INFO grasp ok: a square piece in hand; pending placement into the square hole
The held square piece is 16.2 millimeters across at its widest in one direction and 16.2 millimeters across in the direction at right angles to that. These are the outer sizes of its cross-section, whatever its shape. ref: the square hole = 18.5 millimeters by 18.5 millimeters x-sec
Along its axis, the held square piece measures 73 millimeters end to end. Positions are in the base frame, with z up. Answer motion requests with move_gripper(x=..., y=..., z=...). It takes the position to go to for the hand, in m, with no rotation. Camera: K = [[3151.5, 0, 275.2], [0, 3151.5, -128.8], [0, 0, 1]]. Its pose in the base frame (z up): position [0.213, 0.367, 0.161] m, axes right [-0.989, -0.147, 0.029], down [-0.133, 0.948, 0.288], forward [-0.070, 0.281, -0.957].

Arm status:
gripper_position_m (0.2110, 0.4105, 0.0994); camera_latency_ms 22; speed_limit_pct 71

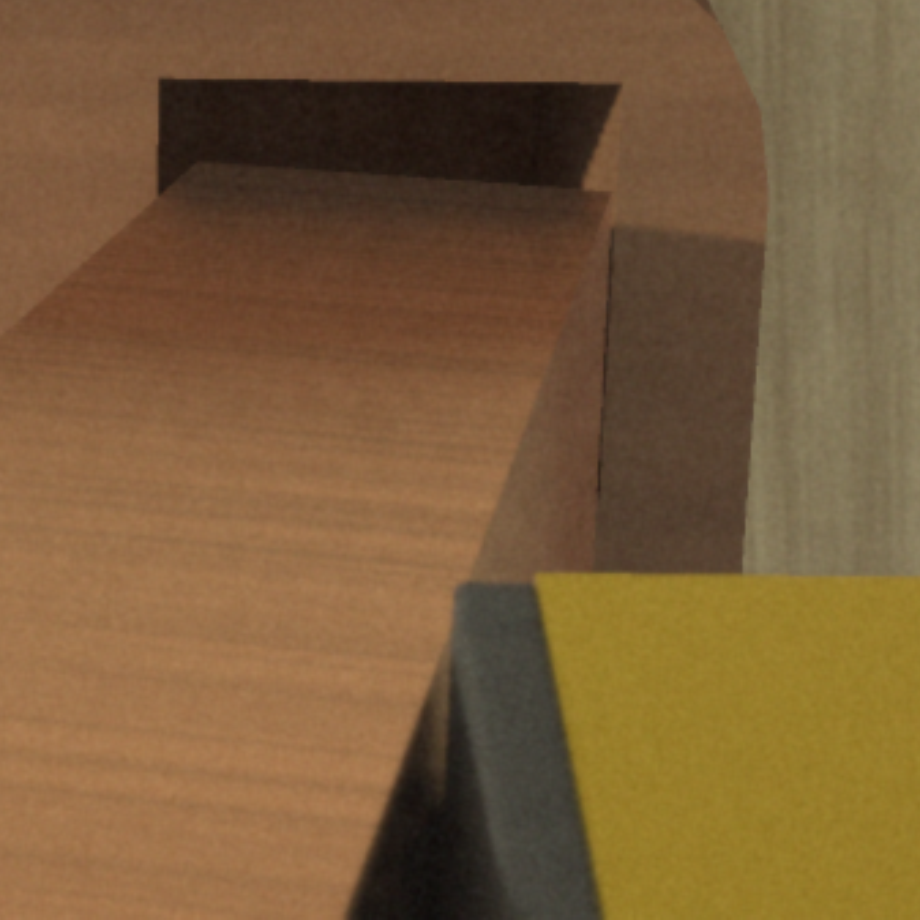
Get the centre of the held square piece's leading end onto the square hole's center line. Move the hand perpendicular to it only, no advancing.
move_gripper(x=0.2114, y=0.4092, z=0.0994)
